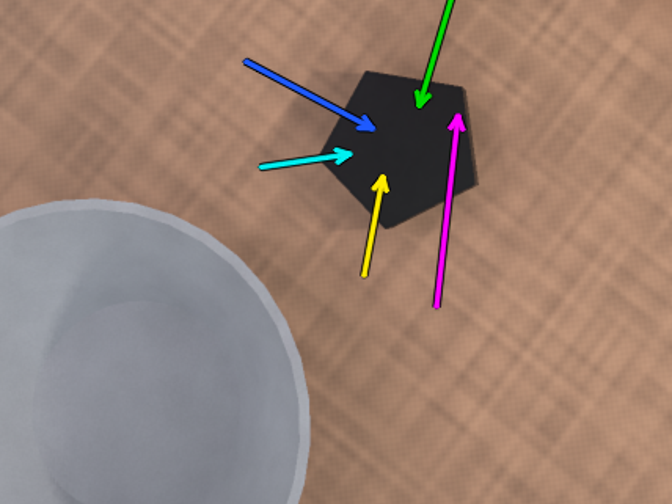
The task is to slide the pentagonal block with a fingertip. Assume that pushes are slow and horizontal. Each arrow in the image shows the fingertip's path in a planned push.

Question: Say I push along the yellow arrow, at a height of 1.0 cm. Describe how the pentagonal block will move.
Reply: It slides along with almost no turn.
